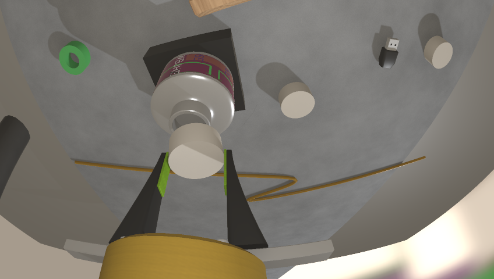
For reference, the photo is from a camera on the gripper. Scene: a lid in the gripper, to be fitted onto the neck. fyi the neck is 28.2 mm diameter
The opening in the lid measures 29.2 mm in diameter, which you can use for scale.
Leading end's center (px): [195, 143]
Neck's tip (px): [189, 126]
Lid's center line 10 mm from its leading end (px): [196, 154]
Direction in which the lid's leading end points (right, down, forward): [-0.21, -0.68, 0.70]
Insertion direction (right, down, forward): [-0.07, -0.73, 0.68]
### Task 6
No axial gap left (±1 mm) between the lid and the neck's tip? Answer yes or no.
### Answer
No
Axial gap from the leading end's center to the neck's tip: 12 mm
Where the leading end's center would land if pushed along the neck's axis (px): [196, 129]
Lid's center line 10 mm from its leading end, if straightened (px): [193, 155]
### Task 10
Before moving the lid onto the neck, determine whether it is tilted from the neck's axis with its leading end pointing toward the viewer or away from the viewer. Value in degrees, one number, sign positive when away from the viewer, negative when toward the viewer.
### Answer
5
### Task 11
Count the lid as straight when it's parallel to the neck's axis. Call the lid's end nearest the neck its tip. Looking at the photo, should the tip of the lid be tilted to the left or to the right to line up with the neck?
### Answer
To the right.
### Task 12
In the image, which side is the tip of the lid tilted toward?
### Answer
Left
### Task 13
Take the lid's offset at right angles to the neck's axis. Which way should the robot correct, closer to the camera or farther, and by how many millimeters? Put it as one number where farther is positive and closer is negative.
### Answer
-2 mm
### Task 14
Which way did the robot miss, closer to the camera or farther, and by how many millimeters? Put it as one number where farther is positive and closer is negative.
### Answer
+2 mm
